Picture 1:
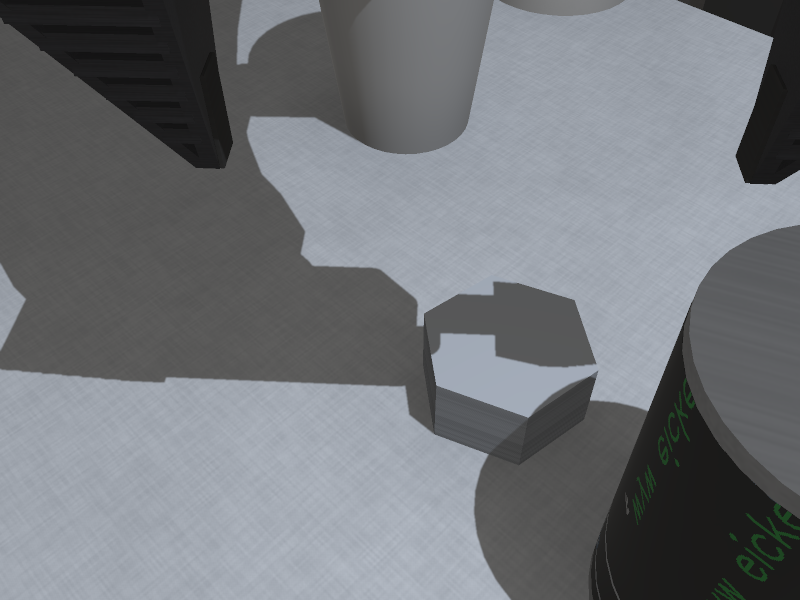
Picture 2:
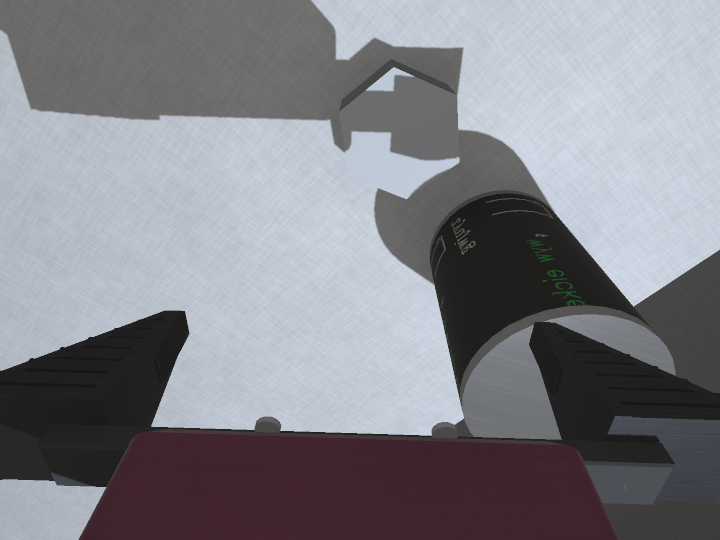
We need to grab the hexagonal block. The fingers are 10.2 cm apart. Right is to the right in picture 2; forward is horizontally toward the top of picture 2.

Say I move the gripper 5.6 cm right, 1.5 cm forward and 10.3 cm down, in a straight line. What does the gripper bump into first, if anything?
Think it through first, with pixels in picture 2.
Path of the gripper's tip: (359, 327) to (483, 167)
Height above the table: 12.2 cm to 1.9 cm
After 1.6 cm, a finger hits the can at (564, 316).
Answer: The can
